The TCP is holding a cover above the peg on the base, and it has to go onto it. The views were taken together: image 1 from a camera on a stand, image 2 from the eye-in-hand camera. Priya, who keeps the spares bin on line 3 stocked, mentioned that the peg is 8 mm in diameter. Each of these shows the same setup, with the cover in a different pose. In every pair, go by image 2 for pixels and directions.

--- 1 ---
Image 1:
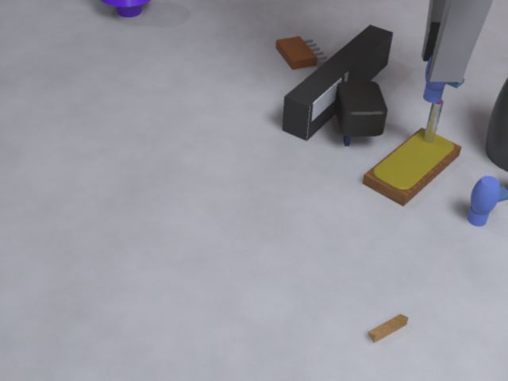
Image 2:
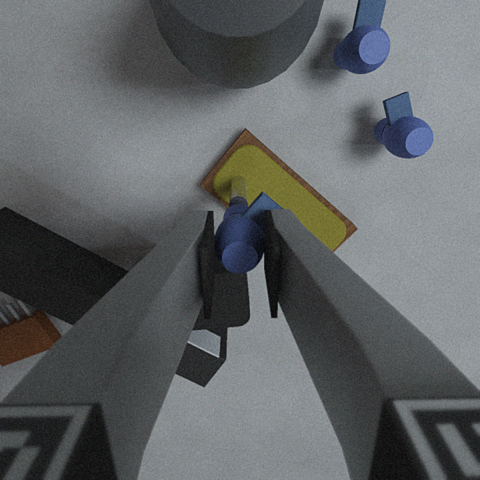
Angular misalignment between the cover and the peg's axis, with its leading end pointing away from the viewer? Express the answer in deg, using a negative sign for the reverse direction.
0.0

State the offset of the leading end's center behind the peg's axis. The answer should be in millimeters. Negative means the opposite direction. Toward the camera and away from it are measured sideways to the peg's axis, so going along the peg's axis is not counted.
5.0
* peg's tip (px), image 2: (238, 205)
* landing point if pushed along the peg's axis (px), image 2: (239, 216)
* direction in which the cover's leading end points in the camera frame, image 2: [-0.01, -0.40, 0.92]
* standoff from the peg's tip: 2.6 mm

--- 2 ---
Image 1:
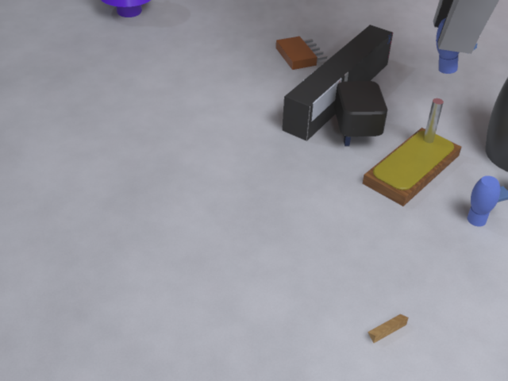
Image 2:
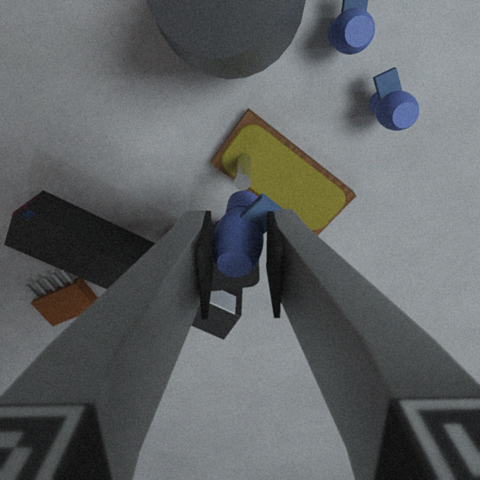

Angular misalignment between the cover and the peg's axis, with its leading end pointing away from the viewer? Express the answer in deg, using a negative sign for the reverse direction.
-9.3

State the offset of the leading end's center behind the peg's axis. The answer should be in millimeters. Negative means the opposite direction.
-1.1
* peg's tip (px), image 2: (242, 182)
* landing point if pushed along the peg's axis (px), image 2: (245, 180)
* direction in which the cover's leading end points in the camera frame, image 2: [0.10, -0.62, 0.78]
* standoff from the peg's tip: 28.2 mm

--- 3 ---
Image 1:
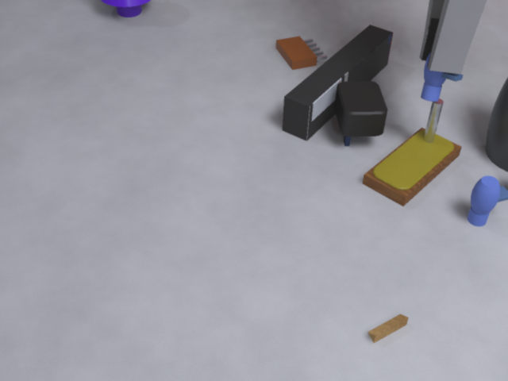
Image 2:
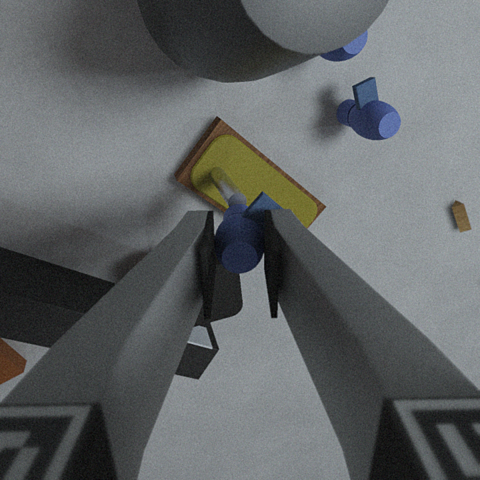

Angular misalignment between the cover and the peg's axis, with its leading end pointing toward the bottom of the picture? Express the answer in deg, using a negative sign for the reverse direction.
5.2

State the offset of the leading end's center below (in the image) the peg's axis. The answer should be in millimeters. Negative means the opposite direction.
6.8
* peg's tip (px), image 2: (237, 202)
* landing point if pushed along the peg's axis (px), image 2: (237, 216)
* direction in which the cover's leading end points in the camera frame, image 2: [-0.01, -0.40, 0.92]
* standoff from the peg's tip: 2.0 mm

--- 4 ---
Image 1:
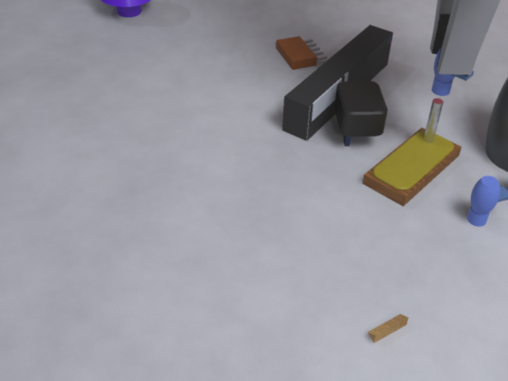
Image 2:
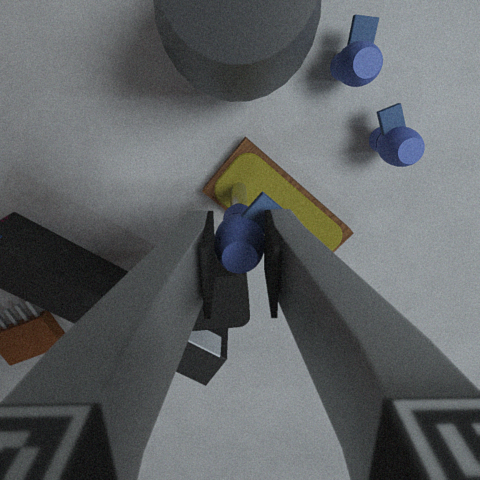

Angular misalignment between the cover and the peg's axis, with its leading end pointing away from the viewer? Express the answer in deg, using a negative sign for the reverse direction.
0.0

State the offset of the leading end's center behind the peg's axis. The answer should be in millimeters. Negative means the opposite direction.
0.0
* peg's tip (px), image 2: (239, 211)
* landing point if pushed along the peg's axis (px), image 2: (239, 211)
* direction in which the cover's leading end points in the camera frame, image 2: [-0.01, -0.40, 0.92]
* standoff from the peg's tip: 8.8 mm
